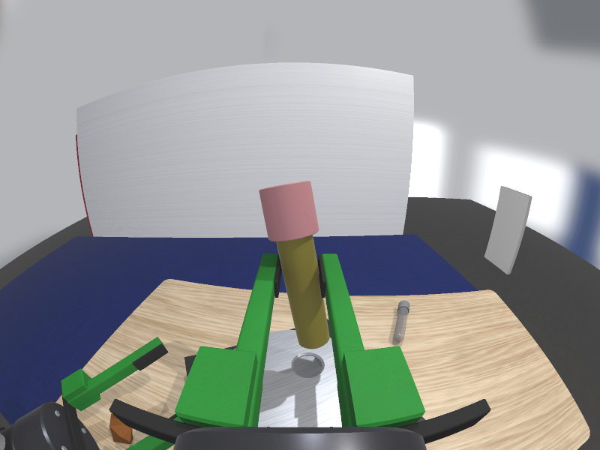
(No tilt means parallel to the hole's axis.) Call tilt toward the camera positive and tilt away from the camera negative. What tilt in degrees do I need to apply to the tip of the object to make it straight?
-11°

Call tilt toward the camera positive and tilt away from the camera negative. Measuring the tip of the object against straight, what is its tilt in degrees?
+11°

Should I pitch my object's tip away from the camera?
Yes.

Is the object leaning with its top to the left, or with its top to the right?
Top to the left

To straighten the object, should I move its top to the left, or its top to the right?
Top to the right

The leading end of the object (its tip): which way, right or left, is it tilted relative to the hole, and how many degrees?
Right, 11°

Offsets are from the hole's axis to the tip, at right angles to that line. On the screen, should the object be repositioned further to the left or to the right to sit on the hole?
It should be repositioned further to the left.
